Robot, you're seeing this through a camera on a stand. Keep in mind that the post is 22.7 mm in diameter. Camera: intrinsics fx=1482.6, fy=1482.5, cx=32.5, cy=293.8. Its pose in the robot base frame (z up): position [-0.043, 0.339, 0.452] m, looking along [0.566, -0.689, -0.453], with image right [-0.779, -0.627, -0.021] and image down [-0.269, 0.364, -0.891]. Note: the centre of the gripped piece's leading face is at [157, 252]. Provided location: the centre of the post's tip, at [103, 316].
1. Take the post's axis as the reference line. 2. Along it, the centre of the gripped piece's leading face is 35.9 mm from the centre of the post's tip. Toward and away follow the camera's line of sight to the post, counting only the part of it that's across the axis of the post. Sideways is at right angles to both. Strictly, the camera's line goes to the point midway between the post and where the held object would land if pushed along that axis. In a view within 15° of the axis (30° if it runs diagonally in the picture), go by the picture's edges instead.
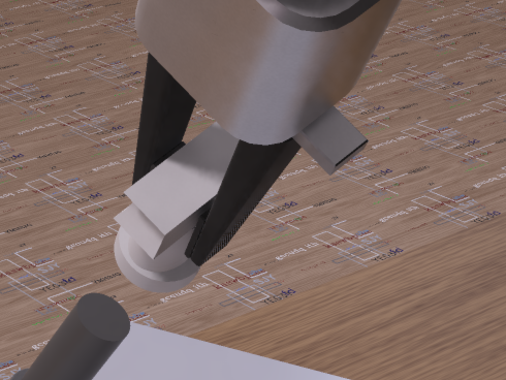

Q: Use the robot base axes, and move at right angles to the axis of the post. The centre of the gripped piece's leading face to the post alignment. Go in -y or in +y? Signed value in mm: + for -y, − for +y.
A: -6.6
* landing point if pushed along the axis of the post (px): [113, 309]
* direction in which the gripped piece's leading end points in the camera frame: [-0.13, 0.40, 0.91]
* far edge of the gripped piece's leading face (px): [180, 220]

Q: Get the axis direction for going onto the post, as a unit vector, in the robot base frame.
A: [0.55, 0.00, -0.83]

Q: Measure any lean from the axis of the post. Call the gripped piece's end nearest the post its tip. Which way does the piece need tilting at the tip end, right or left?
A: Left

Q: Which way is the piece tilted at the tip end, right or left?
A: Right
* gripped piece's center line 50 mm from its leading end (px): [187, 189]

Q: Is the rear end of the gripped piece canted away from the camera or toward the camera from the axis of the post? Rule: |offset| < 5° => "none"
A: toward

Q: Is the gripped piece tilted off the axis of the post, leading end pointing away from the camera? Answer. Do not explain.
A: yes
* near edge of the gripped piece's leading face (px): [135, 285]
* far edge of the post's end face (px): [115, 300]
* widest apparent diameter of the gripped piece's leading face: 89 px
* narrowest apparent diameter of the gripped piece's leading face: 78 px

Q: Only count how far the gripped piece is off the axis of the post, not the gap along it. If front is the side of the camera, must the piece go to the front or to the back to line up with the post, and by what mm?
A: To the front, 6.5 mm.

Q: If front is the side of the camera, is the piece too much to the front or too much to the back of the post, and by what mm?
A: Too much to the back, 6.5 mm.

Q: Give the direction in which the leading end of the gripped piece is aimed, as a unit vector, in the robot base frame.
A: [0.50, -0.40, -0.76]
